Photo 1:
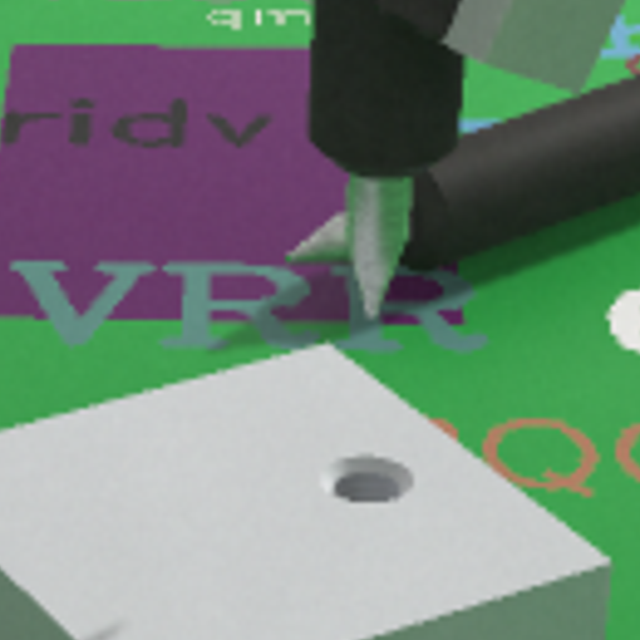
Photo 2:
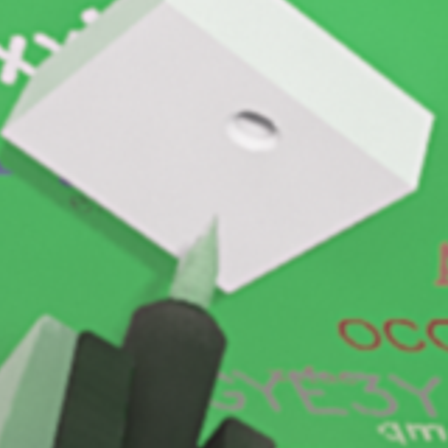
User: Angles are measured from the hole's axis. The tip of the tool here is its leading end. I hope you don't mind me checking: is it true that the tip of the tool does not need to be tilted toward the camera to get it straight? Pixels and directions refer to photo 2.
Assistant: Yes
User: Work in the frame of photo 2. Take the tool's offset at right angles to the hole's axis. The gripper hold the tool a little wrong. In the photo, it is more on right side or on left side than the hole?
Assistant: Left side
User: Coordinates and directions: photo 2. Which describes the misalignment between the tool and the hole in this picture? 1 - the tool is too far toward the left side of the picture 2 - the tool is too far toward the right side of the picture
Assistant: 1
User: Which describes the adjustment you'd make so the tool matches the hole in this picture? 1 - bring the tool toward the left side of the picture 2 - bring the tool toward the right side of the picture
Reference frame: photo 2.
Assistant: 2
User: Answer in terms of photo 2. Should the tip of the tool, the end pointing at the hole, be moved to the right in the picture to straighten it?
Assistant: Yes
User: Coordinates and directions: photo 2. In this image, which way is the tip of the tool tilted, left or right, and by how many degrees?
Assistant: Left, 2.2 degrees
